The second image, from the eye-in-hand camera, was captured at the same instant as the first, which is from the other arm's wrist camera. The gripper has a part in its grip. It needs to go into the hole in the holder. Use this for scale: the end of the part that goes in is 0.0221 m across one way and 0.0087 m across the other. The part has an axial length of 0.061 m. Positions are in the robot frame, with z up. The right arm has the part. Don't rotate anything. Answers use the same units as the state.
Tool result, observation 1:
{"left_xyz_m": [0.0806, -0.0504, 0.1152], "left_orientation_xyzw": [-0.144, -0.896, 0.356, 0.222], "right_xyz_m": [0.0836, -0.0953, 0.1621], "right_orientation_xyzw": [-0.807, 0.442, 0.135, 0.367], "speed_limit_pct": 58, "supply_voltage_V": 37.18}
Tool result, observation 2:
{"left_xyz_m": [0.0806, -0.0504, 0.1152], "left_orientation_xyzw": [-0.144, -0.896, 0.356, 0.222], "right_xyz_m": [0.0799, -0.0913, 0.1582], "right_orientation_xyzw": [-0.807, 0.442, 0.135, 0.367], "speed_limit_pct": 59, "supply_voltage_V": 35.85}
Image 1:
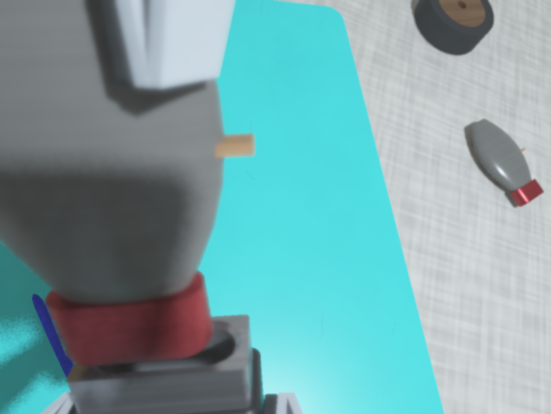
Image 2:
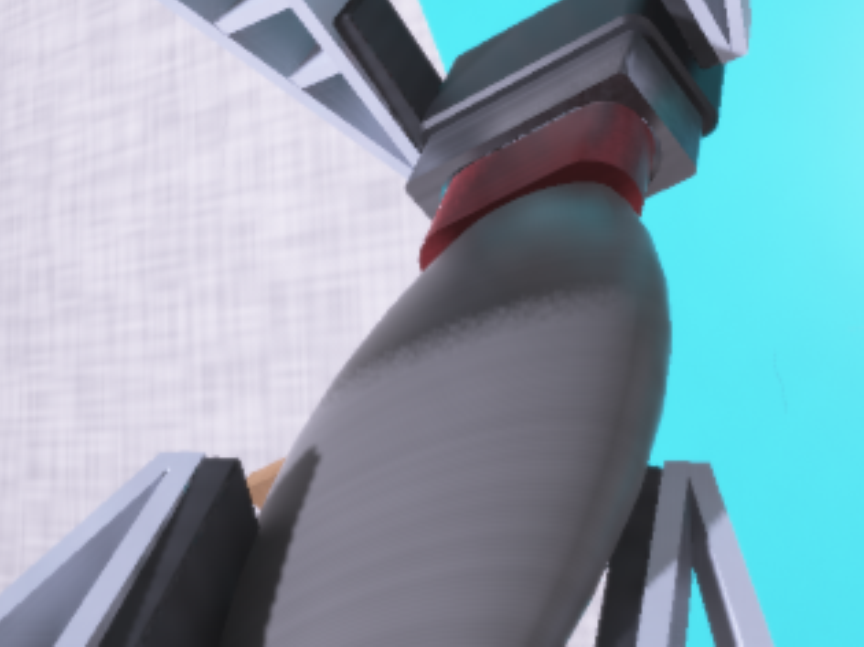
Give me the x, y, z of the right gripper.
[0.0799, -0.0913, 0.1582]
